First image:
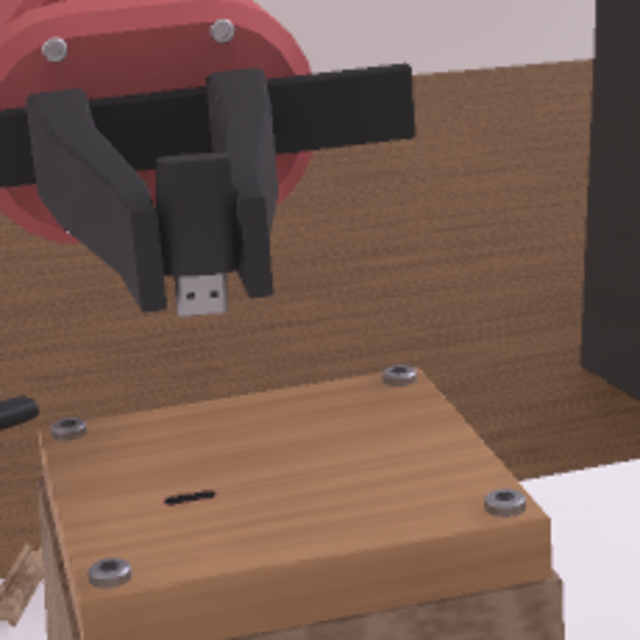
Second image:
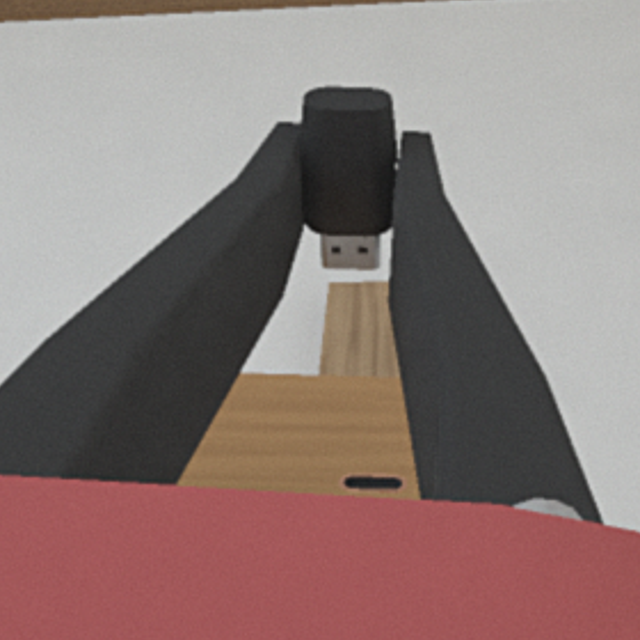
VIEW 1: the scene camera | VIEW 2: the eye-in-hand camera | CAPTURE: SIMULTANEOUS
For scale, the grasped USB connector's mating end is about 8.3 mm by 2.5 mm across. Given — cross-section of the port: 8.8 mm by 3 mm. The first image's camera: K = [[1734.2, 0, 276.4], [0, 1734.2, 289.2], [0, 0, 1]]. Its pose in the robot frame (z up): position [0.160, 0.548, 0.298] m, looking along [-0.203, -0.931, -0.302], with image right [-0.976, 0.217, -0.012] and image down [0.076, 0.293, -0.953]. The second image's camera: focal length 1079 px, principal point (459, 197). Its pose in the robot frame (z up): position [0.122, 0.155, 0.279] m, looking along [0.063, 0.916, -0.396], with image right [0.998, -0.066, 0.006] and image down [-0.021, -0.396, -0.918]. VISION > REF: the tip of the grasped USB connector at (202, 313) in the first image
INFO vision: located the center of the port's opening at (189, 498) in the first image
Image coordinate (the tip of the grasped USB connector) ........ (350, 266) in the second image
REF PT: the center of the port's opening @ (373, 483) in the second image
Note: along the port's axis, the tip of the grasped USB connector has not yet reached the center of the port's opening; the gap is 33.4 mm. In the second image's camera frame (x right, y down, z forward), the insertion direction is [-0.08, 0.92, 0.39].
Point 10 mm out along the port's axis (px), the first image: (184, 443)
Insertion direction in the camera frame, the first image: [0.08, 0.94, 0.32]
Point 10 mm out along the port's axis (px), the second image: (376, 426)
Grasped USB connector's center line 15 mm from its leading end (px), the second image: (349, 169)
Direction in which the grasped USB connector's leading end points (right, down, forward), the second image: [-0.03, 0.88, 0.48]
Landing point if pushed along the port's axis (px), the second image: (342, 464)
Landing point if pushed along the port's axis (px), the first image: (222, 503)

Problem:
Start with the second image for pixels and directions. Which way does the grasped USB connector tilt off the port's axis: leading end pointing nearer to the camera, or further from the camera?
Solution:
Further

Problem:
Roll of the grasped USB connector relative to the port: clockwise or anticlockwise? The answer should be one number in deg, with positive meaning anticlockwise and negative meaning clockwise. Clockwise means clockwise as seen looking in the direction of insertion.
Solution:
-3.3

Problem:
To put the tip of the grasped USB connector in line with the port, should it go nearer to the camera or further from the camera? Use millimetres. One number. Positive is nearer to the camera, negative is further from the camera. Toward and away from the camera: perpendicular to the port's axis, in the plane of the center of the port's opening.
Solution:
4.2
